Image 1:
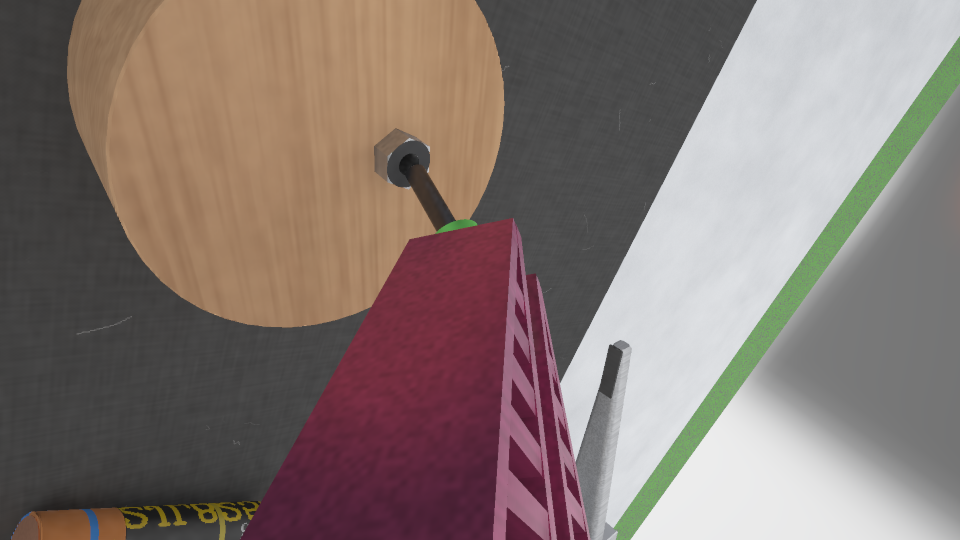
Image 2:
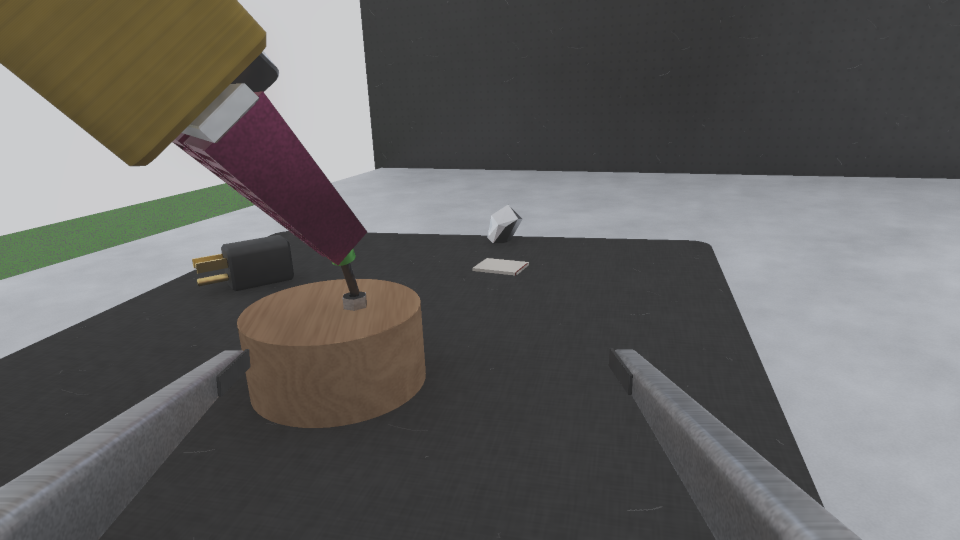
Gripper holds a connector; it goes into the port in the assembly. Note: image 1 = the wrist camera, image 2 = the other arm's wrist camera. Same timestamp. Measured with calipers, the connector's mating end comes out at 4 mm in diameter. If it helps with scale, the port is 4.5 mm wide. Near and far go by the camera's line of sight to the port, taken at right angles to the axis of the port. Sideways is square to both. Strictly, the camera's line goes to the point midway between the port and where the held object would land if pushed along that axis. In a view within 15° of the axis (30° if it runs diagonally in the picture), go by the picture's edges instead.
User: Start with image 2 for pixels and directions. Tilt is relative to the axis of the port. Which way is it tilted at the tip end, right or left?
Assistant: right

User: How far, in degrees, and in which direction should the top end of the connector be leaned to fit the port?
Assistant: 9.9° to the right

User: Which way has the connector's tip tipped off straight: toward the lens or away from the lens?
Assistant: Away from the lens, by 15.2°.

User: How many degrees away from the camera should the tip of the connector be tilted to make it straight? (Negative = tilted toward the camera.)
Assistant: -15.2°

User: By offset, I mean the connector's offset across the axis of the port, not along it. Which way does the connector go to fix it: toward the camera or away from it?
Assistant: Away from the camera, 1 mm.

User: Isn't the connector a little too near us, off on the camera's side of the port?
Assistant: Yes
